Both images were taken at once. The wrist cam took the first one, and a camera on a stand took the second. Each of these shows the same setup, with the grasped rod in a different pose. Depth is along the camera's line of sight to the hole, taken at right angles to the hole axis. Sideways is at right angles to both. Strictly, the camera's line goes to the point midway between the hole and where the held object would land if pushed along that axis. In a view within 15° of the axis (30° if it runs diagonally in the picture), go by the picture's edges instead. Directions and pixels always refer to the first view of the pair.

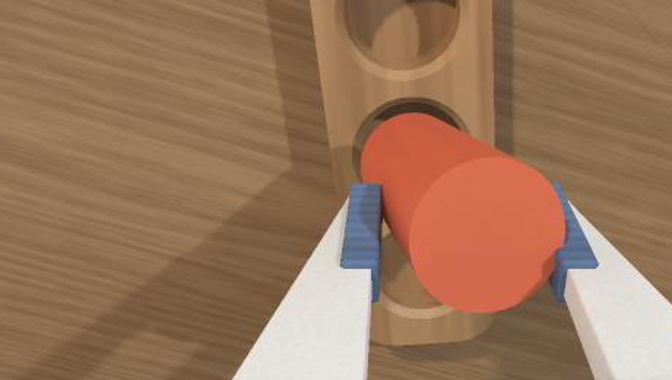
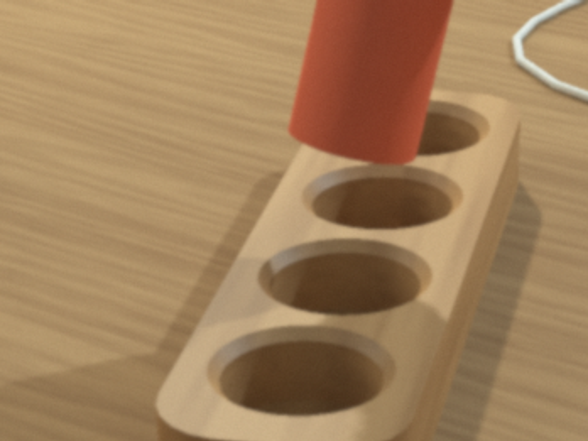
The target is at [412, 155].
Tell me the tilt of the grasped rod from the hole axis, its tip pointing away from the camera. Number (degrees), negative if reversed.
+12

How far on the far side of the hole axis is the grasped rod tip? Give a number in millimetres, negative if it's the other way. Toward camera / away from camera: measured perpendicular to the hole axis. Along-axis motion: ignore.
-7.1

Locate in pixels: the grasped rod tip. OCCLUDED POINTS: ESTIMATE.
[412, 165]

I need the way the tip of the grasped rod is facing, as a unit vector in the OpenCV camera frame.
[-0.18, -0.24, 0.96]

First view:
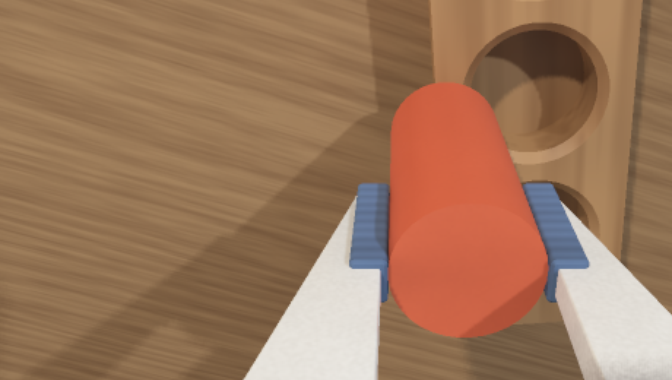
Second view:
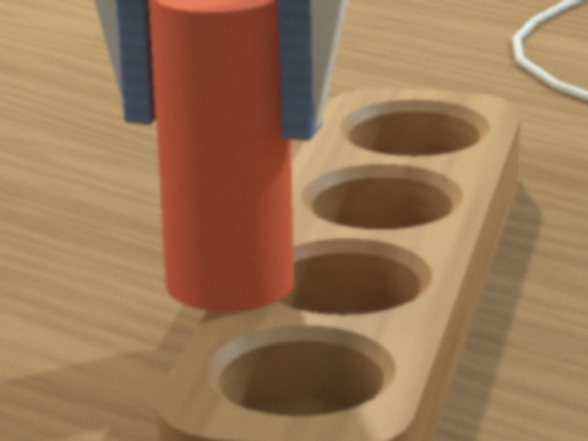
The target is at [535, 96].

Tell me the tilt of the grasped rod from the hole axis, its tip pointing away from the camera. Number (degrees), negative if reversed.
0

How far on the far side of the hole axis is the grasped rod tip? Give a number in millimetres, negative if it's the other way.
+0.7

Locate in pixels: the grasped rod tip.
[444, 133]

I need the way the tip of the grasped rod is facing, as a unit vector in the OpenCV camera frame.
[0.00, -0.46, 0.89]

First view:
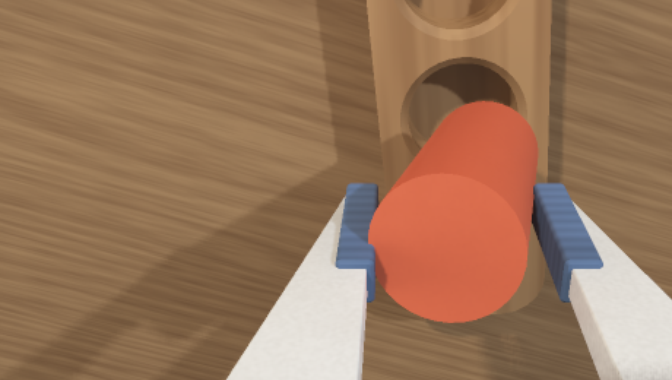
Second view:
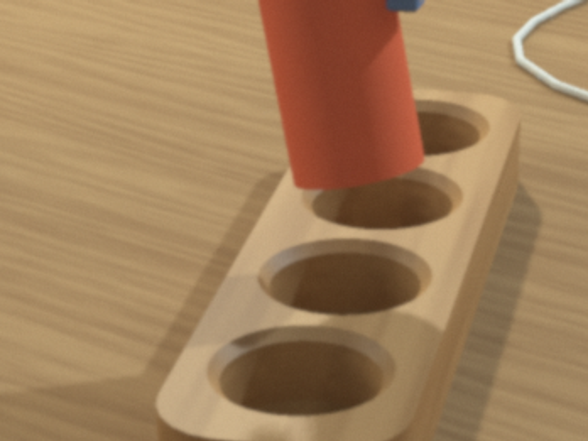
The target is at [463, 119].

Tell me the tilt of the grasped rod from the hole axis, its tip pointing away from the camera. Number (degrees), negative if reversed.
+12

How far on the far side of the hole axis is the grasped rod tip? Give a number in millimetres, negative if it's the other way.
+0.9

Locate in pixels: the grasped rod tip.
[484, 153]

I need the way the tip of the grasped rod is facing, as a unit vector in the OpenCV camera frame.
[0.22, -0.32, 0.92]

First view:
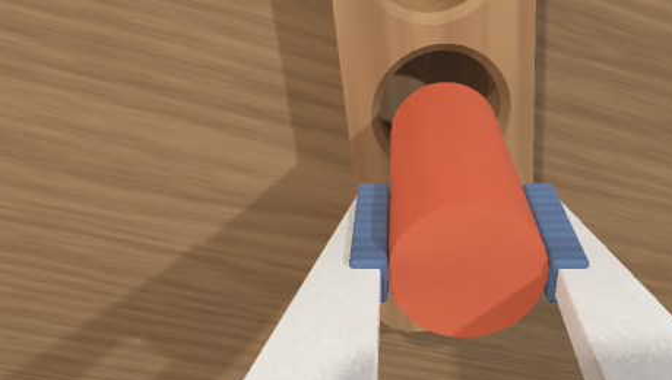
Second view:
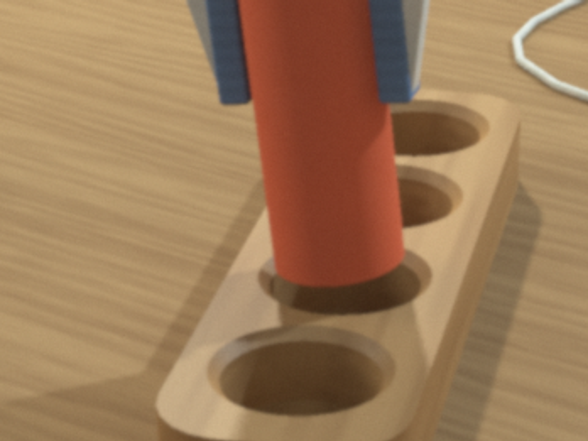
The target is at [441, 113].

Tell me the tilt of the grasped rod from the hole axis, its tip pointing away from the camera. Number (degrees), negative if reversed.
+3

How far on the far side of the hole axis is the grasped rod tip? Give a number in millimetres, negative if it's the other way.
+2.5

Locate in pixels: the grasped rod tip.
[444, 133]

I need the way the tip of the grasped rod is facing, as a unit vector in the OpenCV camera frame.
[0.00, -0.46, 0.89]
